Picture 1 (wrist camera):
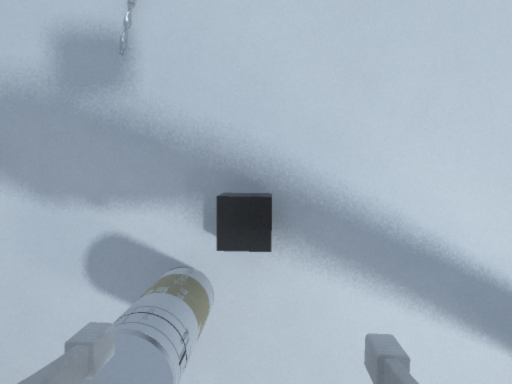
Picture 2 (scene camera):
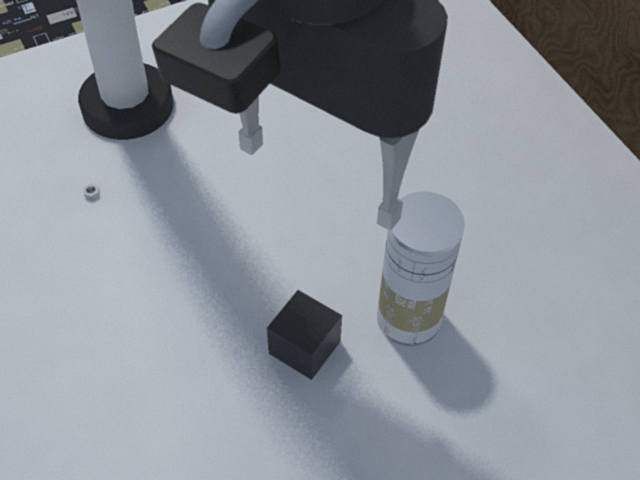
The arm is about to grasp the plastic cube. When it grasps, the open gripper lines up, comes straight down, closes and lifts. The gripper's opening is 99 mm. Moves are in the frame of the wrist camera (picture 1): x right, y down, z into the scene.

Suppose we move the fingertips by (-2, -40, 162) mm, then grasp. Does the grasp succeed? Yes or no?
Yes

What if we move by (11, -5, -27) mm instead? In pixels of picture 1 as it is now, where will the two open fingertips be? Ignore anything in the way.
(118, 357) and (425, 371)

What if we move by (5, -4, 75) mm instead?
(170, 283) and (336, 289)
